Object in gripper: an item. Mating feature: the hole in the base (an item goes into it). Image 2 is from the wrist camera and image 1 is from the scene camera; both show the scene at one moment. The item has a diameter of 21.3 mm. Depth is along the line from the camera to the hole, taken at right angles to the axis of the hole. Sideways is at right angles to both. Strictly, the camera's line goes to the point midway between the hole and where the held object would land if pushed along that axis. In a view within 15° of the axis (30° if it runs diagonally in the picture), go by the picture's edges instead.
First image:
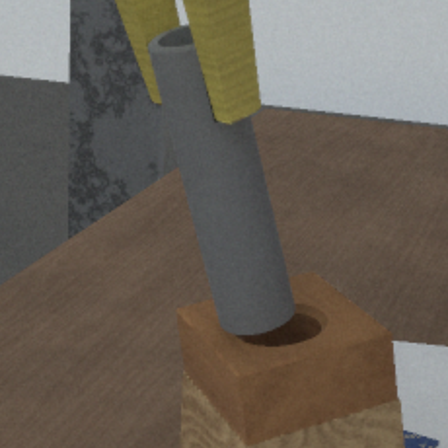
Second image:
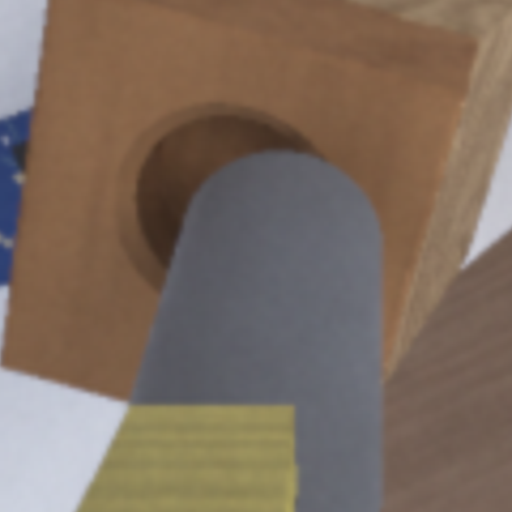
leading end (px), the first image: [257, 314]
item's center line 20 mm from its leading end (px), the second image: [269, 332]
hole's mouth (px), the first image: [280, 324]
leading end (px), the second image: [282, 245]
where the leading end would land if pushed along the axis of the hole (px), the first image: [259, 332]
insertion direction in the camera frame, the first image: [0.14, 0.93, 0.33]
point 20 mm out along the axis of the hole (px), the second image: [185, 296]
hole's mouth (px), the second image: [228, 218]

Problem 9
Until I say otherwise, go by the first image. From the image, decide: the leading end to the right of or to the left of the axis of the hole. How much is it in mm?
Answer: 6.0 mm left

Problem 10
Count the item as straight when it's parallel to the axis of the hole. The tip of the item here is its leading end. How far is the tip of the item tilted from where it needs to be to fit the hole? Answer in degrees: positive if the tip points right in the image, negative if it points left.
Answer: +6°

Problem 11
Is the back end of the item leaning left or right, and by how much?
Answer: Left, 6°

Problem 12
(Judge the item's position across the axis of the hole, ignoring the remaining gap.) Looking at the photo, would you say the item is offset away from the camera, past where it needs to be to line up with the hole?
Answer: No
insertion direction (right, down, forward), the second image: [0.12, -0.49, 0.87]
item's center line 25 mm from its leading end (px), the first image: [237, 234]
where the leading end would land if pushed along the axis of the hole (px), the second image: [291, 225]

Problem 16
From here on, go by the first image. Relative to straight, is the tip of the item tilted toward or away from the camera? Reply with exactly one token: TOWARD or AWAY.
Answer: AWAY
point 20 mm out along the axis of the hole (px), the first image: [272, 258]
